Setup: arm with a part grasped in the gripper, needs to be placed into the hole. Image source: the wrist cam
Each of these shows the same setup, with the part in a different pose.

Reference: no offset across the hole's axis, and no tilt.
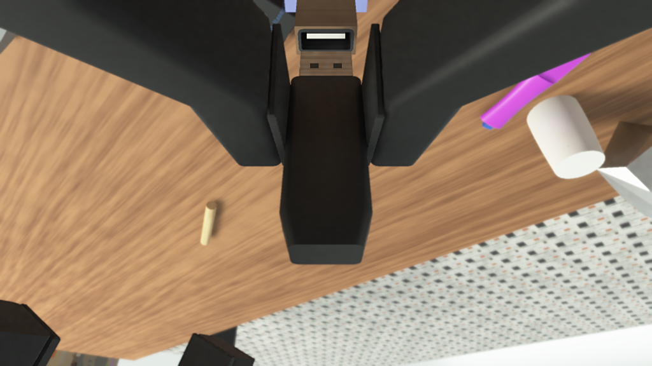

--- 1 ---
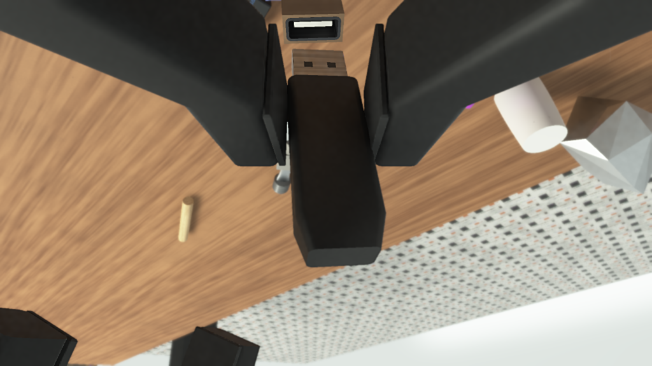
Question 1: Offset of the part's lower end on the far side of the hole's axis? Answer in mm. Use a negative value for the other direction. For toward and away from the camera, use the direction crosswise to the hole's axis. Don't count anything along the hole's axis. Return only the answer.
0.1
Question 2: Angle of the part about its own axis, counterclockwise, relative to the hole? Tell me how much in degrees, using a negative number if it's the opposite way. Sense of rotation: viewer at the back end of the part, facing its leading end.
-5
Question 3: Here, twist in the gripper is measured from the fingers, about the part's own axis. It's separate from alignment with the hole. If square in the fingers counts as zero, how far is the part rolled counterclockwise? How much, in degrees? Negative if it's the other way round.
-7
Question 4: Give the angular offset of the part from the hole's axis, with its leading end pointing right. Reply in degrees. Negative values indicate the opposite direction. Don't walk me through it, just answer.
0
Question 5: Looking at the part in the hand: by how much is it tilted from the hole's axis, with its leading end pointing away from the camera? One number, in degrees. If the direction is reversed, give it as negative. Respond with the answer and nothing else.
0
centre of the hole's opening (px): (313, 29)
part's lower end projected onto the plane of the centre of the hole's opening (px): (313, 29)

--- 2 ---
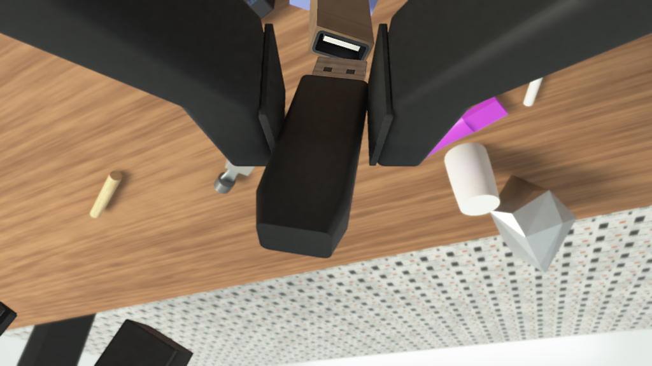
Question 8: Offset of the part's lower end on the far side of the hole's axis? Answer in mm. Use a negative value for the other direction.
-0.2
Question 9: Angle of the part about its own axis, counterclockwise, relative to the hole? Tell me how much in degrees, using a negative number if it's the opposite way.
19
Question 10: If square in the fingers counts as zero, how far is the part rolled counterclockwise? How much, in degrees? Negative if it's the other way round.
0
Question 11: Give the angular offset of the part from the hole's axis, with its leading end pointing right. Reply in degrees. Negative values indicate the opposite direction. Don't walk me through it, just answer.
9
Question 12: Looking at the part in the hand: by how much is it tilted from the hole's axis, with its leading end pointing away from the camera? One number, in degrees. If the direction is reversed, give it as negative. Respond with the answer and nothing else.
6
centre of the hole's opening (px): (340, 48)
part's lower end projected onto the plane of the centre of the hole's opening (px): (341, 47)

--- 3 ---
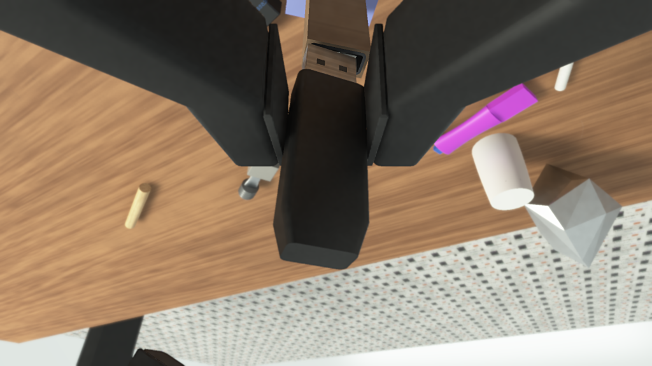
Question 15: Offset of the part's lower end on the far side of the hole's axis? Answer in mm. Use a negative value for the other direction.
-0.8
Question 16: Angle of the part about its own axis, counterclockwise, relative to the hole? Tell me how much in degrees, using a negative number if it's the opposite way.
-5
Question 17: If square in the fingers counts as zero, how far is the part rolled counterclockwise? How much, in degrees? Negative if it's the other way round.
-18
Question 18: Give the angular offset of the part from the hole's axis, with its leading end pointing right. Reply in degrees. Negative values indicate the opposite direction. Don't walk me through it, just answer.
2
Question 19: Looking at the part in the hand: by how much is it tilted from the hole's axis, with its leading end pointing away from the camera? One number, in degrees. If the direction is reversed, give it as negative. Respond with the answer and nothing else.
0
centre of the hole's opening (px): (335, 59)
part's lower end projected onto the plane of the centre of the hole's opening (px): (329, 56)

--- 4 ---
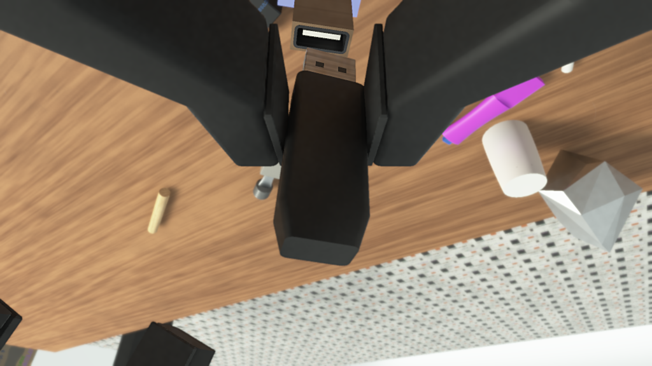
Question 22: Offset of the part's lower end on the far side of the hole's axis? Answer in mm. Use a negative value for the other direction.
-0.2
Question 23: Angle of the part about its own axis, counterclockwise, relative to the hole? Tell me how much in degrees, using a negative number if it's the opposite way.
-5
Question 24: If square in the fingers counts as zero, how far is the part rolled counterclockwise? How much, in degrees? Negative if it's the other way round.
-14
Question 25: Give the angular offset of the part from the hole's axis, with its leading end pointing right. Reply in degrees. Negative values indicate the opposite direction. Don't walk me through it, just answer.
2
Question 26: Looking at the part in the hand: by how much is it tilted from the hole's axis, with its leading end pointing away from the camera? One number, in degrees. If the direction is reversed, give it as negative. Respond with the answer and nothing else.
1
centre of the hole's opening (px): (321, 39)
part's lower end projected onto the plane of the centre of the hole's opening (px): (329, 39)

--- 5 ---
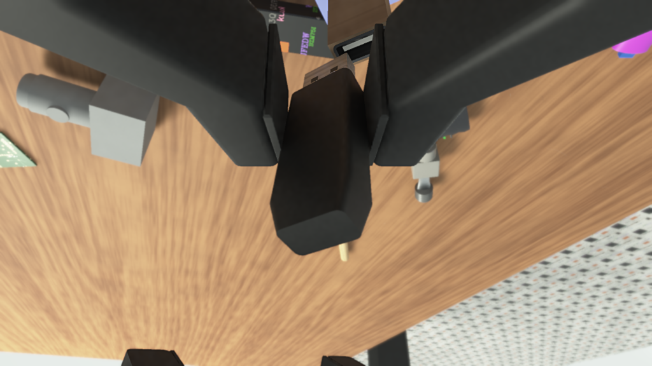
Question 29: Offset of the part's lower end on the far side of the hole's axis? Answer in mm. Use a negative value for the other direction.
3.6
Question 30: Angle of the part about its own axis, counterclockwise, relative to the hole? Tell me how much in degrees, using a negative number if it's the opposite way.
5
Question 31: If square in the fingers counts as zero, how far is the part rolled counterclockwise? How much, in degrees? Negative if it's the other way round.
30
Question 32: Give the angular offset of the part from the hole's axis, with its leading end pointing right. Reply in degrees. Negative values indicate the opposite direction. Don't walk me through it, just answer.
1
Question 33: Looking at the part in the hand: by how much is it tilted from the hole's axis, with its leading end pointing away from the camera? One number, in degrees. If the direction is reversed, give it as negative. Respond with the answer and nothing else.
9
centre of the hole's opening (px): (363, 46)
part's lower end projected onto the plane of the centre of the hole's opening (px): (329, 61)
